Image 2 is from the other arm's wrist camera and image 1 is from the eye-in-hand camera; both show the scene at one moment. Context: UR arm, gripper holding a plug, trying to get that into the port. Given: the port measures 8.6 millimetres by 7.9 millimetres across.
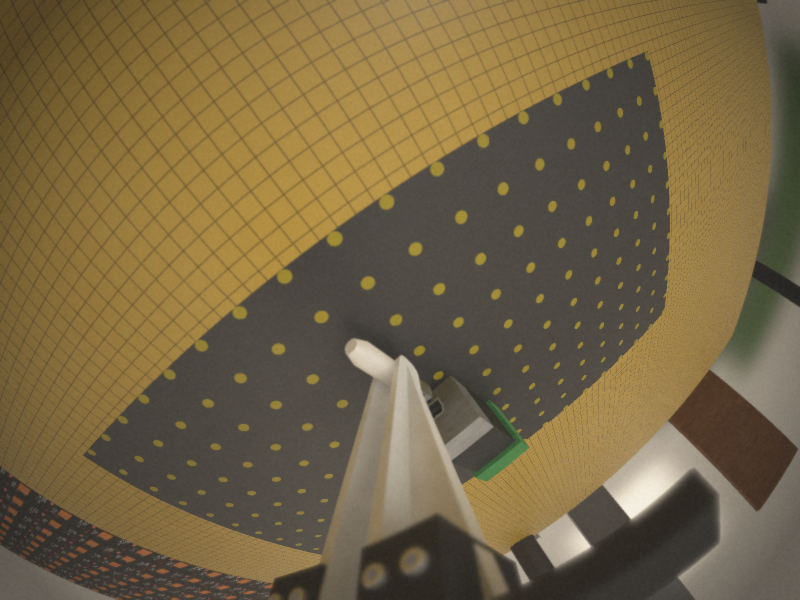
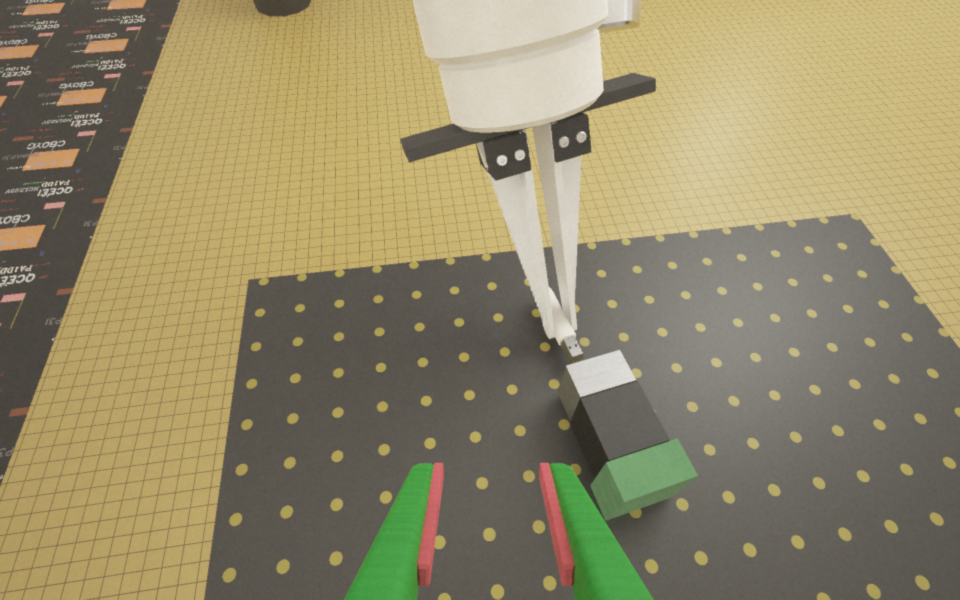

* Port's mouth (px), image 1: (434, 409)
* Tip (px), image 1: (425, 395)
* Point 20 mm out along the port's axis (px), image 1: (412, 395)
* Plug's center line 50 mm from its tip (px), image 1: (352, 347)
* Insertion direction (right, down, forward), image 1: [0.60, 0.56, 0.57]
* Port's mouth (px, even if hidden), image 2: (581, 377)
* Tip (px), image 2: (577, 358)
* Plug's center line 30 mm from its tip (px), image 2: (554, 314)
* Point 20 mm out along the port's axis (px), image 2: (566, 345)
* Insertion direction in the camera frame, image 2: [0.31, 0.79, -0.54]
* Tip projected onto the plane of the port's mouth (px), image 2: (586, 377)
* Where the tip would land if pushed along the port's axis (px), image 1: (437, 403)

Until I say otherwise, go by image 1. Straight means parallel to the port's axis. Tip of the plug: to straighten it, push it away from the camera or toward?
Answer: Away

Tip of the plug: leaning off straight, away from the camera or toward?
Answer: Toward

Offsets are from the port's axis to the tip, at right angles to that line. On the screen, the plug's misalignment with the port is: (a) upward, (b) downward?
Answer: (a) upward
